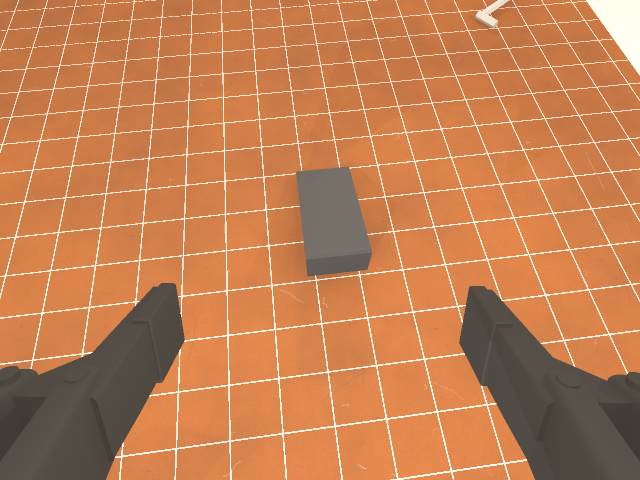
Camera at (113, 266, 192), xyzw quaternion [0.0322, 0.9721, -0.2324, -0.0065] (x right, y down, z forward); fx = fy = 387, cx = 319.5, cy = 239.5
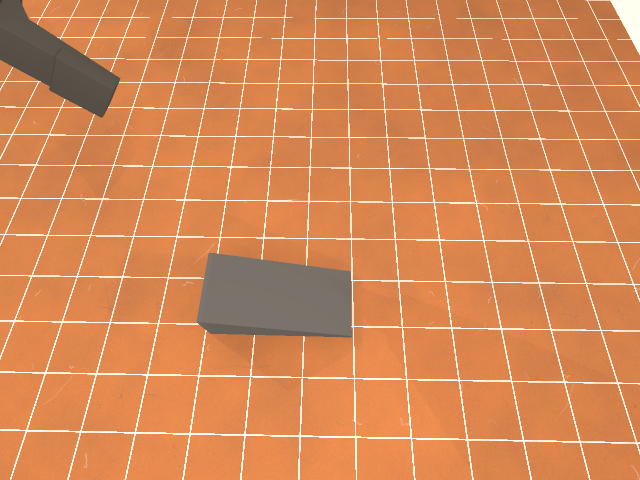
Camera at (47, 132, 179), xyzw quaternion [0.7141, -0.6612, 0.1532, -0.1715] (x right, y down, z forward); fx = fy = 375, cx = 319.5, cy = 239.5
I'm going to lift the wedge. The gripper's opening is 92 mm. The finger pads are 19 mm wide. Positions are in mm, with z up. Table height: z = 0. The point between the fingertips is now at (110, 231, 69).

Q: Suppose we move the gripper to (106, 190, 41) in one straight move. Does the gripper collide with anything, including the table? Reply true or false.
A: false
